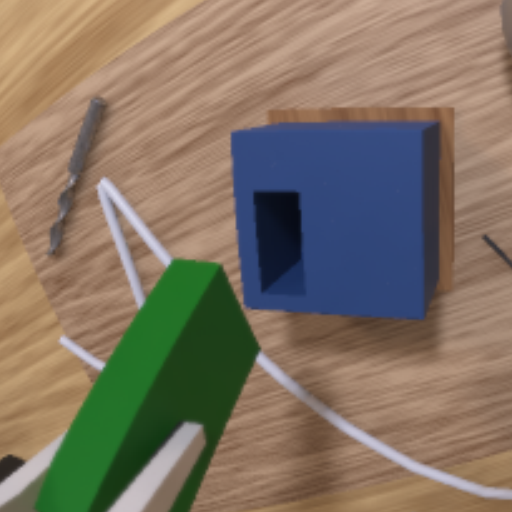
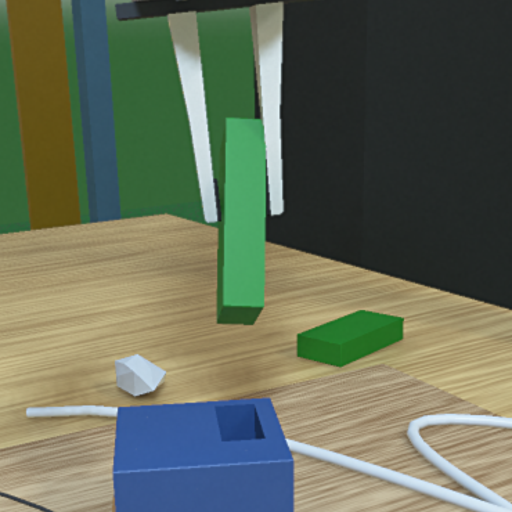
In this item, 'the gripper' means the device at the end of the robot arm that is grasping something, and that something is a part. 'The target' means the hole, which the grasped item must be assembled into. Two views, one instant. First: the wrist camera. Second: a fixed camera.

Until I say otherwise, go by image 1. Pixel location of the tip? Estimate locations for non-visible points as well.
(219, 305)
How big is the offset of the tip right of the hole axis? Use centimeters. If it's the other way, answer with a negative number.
-0.2
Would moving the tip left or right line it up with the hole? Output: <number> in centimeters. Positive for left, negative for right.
-0.2
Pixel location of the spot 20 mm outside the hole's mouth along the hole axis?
(257, 259)
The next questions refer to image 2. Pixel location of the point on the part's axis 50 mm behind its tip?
(240, 205)
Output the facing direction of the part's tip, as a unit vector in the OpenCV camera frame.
[-0.01, 0.99, -0.14]
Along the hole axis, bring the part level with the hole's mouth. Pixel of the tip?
(241, 416)
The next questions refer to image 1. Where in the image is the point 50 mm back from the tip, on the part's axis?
(146, 443)
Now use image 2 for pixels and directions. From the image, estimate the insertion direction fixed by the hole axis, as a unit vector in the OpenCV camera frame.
[0.03, 0.94, 0.34]
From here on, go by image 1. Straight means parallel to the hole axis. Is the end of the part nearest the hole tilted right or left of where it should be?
right
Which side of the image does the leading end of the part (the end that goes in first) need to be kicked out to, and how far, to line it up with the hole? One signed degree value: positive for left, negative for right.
5°
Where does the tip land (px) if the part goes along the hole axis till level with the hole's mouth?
(275, 260)
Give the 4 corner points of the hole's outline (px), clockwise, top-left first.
(253, 191), (299, 191), (306, 296), (261, 293)
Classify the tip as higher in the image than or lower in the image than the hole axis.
lower
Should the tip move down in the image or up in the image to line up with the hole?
up
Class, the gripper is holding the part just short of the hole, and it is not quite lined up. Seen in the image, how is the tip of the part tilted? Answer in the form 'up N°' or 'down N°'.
up 27°
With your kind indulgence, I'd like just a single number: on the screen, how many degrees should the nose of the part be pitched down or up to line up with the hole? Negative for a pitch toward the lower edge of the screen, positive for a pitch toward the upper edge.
-27°
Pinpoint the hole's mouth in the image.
(279, 244)
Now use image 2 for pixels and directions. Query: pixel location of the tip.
(239, 316)
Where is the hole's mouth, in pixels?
(238, 421)
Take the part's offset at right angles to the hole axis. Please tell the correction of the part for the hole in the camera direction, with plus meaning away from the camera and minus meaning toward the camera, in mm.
-7 mm
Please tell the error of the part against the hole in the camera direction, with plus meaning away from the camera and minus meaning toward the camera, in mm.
+7 mm
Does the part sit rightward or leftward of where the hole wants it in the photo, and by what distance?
Rightward, 1 mm
